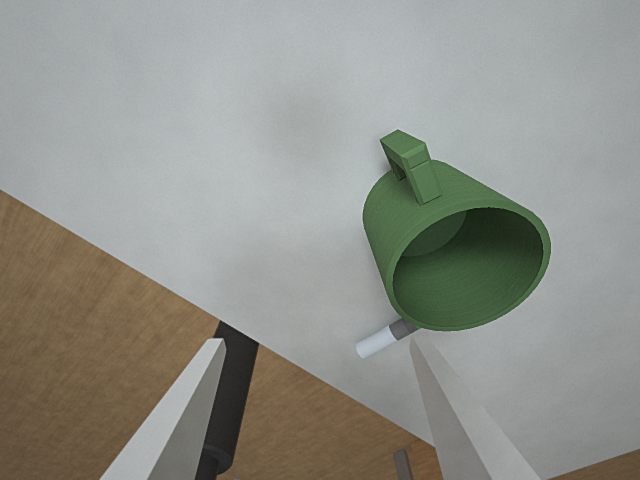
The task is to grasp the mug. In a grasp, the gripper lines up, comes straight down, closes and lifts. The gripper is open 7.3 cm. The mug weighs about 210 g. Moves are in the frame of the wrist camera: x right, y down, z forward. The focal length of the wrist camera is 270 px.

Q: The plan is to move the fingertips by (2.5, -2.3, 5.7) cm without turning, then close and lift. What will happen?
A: It's held firmly, and lifts cleanly.

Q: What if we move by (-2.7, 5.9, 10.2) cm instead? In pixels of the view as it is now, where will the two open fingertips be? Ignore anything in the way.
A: (236, 369) and (331, 368)

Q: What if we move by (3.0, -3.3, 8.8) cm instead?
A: (309, 251) and (410, 250)

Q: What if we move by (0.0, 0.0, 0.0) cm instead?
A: (225, 343) and (410, 341)

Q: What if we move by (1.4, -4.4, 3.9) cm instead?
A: (277, 233) and (413, 232)

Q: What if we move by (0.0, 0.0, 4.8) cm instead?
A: (254, 311) and (382, 309)

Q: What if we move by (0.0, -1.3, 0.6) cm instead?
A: (230, 307) and (405, 305)

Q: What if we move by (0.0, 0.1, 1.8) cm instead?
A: (238, 331) and (397, 329)

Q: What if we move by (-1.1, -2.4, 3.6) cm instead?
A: (227, 271) and (366, 270)
